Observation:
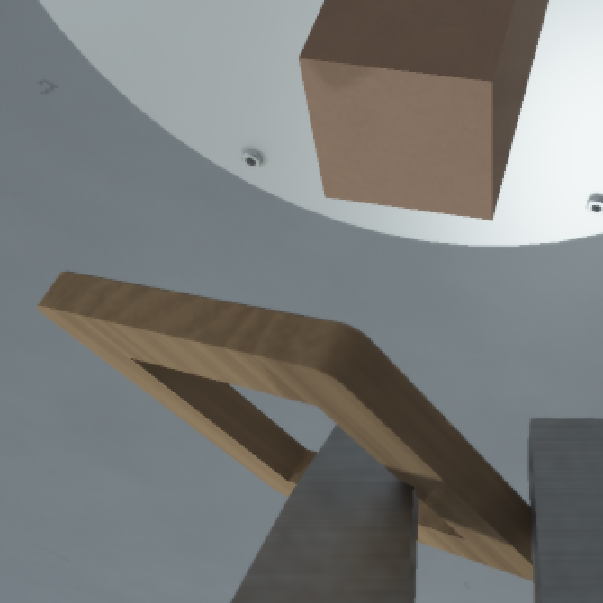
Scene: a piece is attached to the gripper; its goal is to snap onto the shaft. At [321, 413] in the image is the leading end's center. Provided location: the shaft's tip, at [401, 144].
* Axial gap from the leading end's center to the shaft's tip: 36.3 mm
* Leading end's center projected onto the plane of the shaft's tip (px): [410, 147]
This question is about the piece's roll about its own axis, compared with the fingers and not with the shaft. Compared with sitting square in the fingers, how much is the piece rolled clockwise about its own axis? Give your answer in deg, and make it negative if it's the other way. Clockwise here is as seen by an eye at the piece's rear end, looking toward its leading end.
-30.3
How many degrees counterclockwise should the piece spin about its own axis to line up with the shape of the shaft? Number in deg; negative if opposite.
-25.3
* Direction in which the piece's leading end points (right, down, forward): [0.43, -0.84, 0.34]
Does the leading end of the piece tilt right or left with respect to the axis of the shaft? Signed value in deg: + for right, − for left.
10.9
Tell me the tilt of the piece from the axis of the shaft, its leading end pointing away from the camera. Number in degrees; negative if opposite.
-15.5
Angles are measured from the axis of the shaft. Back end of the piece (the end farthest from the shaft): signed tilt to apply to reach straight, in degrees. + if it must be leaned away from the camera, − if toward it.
-15.5°
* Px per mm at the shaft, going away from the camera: 6.3
